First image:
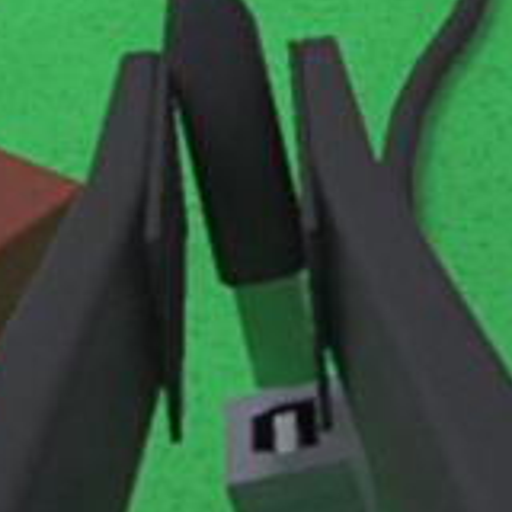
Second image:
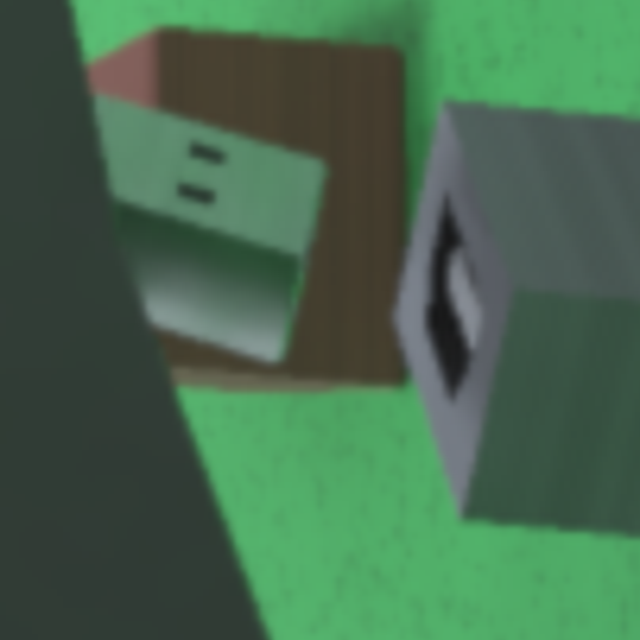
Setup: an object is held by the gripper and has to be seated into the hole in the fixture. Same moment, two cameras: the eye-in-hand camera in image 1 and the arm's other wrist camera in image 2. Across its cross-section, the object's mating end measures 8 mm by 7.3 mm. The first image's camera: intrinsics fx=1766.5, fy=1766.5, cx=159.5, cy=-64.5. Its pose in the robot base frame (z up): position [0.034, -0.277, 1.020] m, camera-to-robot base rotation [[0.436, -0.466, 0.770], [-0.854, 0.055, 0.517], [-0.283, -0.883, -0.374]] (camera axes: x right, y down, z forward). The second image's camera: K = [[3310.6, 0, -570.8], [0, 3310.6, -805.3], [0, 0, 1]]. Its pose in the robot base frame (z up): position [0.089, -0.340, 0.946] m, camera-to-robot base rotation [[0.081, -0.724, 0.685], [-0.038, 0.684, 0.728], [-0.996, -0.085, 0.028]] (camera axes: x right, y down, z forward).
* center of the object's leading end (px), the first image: [290, 375]
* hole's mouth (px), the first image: [284, 427]
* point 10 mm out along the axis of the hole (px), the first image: [260, 356]
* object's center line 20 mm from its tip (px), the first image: [248, 198]
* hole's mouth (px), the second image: [450, 304]
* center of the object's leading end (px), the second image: [303, 270]
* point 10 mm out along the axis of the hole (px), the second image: [250, 285]
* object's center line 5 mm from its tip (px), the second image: [201, 238]
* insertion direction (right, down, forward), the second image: [1.00, 0.09, -0.03]
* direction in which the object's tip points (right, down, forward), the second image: [0.93, 0.22, -0.30]
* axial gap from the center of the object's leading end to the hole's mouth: 8 mm
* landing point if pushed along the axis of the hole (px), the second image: [470, 285]
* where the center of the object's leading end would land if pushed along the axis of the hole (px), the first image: [309, 434]
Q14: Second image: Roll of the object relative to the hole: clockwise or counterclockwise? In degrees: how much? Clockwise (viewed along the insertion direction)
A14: 0 degrees
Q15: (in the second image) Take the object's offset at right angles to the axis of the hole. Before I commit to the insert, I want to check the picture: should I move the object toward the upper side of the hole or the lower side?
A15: Move it toward the lower side in the picture.
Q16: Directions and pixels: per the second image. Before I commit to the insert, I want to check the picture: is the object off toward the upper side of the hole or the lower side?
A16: It's off toward the upper side in the picture.
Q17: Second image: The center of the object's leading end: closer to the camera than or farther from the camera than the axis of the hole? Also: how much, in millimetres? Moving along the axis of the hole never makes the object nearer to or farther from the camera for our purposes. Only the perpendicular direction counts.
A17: 3 mm closer
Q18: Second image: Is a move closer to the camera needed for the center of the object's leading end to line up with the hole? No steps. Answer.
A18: no
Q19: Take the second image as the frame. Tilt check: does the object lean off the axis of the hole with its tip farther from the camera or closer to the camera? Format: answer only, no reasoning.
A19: closer
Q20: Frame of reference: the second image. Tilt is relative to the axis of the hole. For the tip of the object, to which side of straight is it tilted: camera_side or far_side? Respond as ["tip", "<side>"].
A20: ["tip", "camera_side"]
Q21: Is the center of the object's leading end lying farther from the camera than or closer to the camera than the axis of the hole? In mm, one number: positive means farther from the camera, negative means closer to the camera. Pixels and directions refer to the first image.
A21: -2
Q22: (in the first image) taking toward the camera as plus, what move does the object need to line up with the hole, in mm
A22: -2 mm
